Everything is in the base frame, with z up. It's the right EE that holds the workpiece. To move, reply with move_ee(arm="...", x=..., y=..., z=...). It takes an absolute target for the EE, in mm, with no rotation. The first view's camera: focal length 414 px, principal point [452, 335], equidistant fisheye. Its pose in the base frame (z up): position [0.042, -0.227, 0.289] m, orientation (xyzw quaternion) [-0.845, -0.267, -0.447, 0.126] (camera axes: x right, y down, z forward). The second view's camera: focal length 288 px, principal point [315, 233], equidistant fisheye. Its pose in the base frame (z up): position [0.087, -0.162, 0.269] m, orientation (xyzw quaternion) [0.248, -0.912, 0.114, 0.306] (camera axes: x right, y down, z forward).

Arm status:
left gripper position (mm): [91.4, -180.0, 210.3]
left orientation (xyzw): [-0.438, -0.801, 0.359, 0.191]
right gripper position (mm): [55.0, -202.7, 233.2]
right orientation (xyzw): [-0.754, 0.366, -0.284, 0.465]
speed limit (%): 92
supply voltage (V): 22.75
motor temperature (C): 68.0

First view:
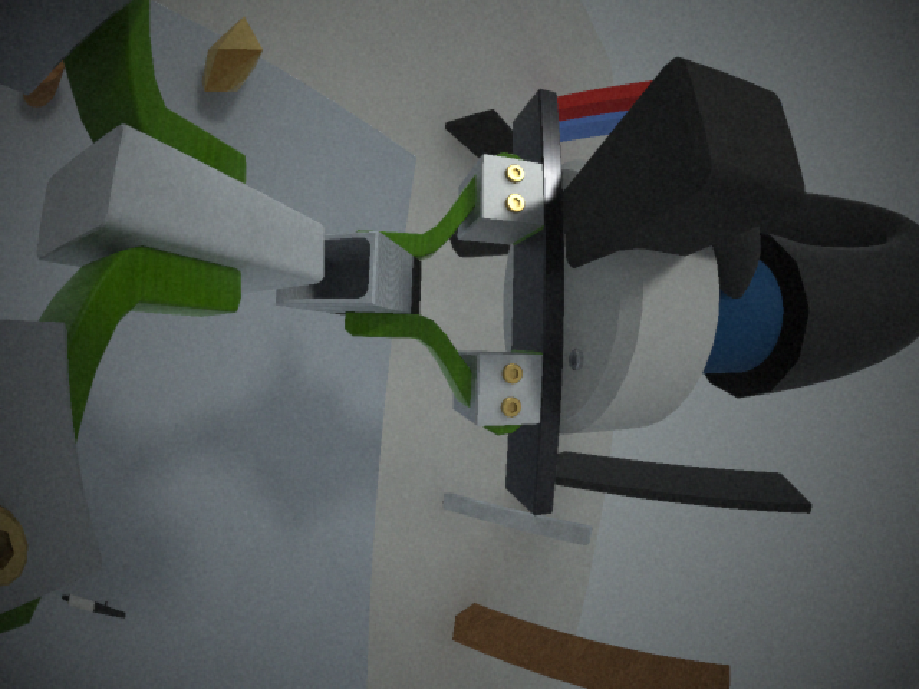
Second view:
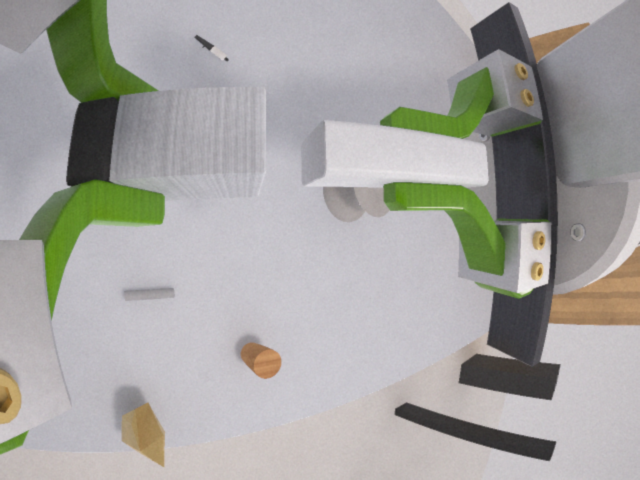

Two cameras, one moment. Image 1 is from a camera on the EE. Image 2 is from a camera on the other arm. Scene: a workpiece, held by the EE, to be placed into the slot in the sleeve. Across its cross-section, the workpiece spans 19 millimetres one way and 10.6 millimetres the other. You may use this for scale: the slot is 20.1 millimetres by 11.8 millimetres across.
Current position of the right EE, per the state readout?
[55.0, -202.7, 233.2]
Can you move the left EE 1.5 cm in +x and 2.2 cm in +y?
move_ee(arm="left", x=106.4, y=-158.0, z=210.3)
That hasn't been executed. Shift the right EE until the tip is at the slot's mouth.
move_ee(arm="right", x=64.2, y=-196.9, z=232.1)
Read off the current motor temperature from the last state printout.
68.0 C
